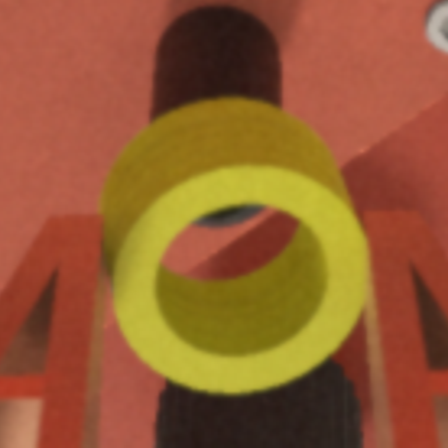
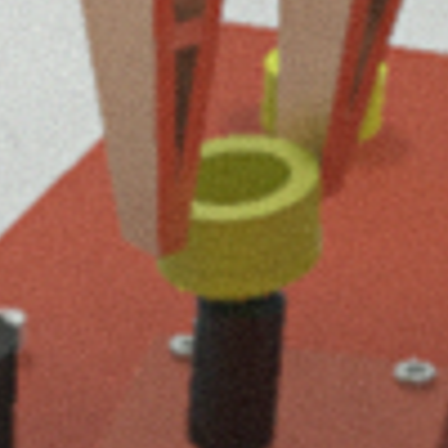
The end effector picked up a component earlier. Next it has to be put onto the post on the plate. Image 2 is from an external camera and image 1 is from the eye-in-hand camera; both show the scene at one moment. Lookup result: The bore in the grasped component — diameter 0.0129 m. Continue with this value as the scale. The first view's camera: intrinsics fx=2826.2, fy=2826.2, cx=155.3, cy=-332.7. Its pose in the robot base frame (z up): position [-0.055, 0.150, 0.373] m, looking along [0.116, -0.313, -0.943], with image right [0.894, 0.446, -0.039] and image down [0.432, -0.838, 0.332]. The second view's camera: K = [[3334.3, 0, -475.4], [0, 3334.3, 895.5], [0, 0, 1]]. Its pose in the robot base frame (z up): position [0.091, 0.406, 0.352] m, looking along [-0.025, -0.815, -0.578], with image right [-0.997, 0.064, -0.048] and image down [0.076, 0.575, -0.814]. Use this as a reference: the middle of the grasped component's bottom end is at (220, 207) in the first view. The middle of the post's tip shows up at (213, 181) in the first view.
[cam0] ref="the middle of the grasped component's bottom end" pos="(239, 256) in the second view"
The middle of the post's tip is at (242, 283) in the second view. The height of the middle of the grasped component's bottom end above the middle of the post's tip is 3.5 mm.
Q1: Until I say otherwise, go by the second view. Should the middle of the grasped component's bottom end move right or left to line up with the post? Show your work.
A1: Leading end at (239, 256), post at (242, 283)
Gap along the axis ≈ 3.5 mm
Pushed straight on, it lands at (237, 284)
Its miss has a component of 5.7 px left
Scale that way ≈ 8.66 px/mm
Offset = 5.7 / 8.66 = 0.7 mm
Answer: Right

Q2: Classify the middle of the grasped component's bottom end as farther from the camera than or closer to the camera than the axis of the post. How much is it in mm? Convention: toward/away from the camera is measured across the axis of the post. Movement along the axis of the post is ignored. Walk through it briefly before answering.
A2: The second view: leading end at (239, 256), post at (242, 283)
The first view: leading end at (220, 207), post at (213, 181)
Let g be the gap along the axis, d the offset away from the second view's camera, and s the offset to the right in the second view
s ≈ -0.7 mm
In the second view it looks 3.1 mm out along the axis: 0.91 g + 0.42 d = 3.1
In the first view it looks 0.6 mm across the axis (right is positive): -0.65 d - 0.76 s = 0.6
Solving: g = 3.5 mm, d = -0.1 mm
Answer: Closer, 0.1 mm

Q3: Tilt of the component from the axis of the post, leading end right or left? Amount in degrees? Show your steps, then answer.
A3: Leading end at (239, 256)
10 mm back along its center line: (234, 180)
If it were straight, that would be at (245, 176)
The difference has a component of 11.1 px left
At about 8.84 px/mm, that's 11.1 / 8.84 = 1.3 mm
Its tail end leans asin(1.3 / 10) = 7° that way, so its leading end points right
Answer: Right, 7 deg

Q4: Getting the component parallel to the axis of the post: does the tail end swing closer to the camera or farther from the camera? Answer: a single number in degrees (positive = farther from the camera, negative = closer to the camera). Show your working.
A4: If it were straight, the component would be seen about 65° from end-on
It's seen about 60° from end-on
Its tail end leans 65 - 60 = 5° closer to the camera, so its leading end points farther from the camera
Answer: 5
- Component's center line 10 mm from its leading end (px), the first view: (240, 277)
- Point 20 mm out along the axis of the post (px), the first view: (207, 322)
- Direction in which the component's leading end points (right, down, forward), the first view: [-0.13, -0.33, 0.93]
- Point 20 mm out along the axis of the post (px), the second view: (256, 122)
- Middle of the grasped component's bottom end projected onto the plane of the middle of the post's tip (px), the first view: (221, 184)

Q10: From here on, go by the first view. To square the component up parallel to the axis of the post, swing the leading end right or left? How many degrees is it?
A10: Right, 10 deg

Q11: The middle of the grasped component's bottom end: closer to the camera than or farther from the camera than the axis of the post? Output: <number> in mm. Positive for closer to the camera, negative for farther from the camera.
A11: -0.3
